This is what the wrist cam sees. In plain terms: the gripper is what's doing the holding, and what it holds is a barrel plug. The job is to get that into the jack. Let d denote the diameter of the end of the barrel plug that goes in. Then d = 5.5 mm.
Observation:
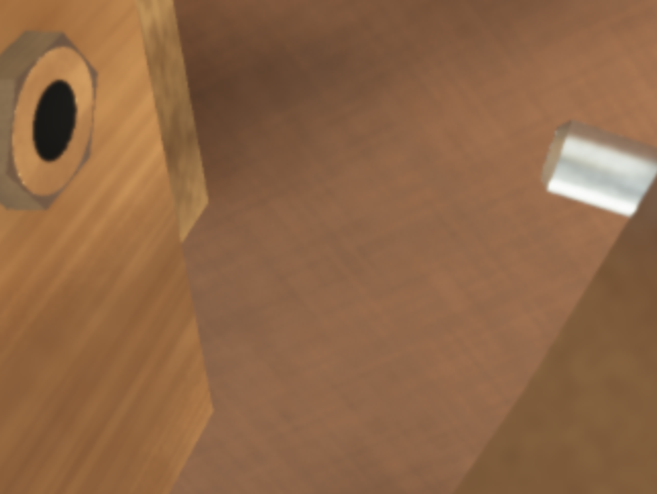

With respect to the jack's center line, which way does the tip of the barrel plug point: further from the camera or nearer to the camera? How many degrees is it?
12° nearer
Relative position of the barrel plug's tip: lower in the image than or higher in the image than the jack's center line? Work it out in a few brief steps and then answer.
Tip at (548, 151), jack at (54, 120)
Gap along the axis ≈ 36.7 mm
Pushed straight in, it lands at (57, 137)
Its miss has a component of 16.7 px toward the bottom of the picture
Scale that way ≈ 13.85 px/mm
Offset = 16.7 / 13.85 = 1.2 mm
Answer: Lower
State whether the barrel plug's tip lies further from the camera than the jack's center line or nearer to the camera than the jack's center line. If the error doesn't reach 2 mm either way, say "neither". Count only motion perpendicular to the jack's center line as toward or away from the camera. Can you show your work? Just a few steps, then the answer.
Tip at (548, 151), jack at (54, 120)
Gap along the axis ≈ 36.7 mm
Pushed straight in, it lands at (57, 137)
Its miss has a component of 5.0 px further from the camera
Scale that way ≈ 7.12 px/mm
Offset = 5.0 / 7.12 = 0.7 mm
Answer: neither
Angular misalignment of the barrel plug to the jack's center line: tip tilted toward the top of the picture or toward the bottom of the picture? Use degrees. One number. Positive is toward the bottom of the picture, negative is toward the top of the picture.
-16
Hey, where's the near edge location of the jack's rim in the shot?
(32, 119)
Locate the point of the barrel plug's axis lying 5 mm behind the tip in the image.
(612, 171)
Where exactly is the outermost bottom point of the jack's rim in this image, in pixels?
(48, 162)
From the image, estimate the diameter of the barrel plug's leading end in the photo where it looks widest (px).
53
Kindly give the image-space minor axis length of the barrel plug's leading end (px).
1
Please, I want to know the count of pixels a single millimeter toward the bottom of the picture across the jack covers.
13.9
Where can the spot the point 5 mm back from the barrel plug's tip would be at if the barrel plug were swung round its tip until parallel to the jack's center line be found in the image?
(615, 153)
